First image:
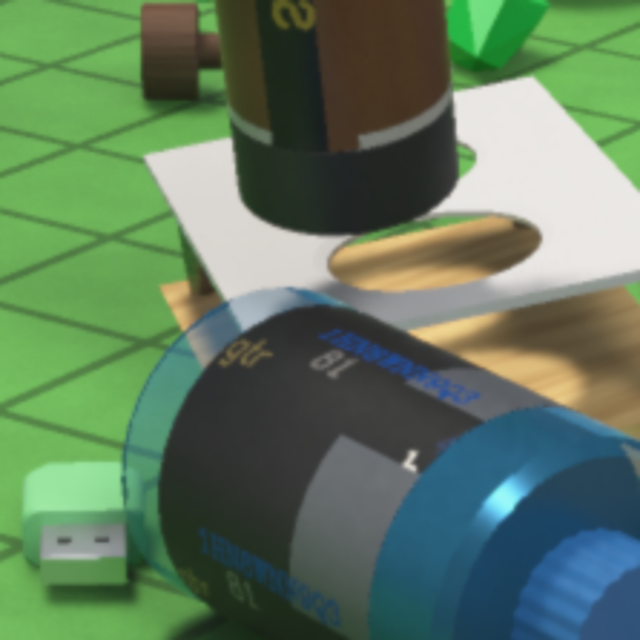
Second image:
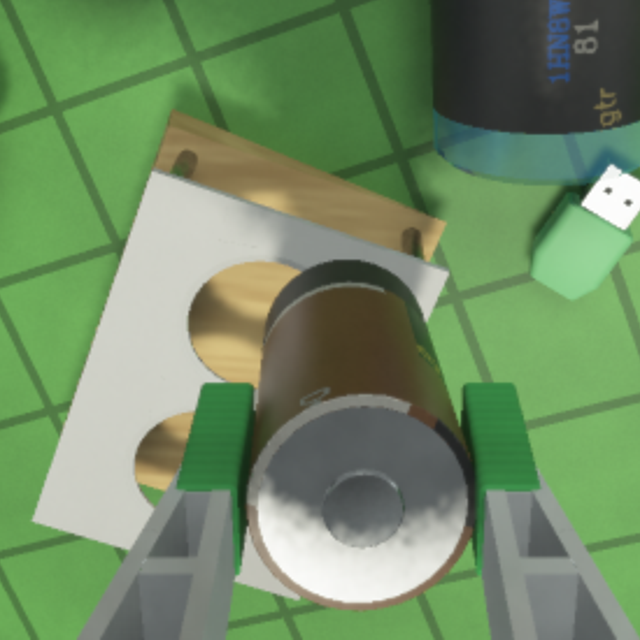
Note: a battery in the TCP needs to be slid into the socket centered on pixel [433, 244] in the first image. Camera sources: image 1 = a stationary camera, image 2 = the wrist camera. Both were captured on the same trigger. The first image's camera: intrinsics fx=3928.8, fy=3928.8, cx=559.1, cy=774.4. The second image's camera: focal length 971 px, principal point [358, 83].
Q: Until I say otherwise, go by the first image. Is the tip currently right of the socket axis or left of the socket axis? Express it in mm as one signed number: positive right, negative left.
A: -11
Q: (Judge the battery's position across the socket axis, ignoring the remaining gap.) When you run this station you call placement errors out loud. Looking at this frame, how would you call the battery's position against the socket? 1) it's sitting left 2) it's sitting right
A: 1
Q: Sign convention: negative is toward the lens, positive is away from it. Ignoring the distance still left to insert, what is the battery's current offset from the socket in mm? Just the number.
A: -18
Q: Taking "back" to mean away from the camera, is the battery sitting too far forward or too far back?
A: too far forward
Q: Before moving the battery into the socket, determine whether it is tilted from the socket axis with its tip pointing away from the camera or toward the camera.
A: away
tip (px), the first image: [349, 181]
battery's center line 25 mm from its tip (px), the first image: [333, 29]
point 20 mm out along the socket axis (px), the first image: [415, 121]
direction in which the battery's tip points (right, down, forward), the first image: [0.06, 0.78, 0.62]
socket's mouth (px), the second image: [261, 330]
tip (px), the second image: [345, 336]
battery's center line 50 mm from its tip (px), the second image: [358, 465]
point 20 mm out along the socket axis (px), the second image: [252, 383]
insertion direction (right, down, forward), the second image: [0.00, -0.31, 0.95]
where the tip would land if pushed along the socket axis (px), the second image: [346, 290]
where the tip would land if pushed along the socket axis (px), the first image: [367, 297]
